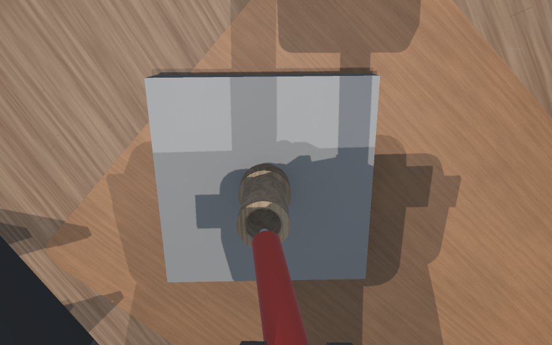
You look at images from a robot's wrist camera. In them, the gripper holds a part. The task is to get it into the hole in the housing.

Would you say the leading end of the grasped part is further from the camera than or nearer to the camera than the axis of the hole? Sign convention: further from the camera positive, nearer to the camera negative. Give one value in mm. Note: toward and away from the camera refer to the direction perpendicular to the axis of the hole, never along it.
-3.3
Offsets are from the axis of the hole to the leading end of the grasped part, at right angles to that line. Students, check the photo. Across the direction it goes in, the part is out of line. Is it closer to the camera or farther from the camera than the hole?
Closer
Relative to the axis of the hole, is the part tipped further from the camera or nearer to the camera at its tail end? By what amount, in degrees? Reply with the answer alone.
nearer, 1°
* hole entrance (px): [263, 226]
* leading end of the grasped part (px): [263, 228]
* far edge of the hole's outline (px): [262, 242]
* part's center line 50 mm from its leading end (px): [280, 313]
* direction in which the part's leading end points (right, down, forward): [-0.12, -0.31, 0.94]
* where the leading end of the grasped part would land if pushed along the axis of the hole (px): [263, 218]
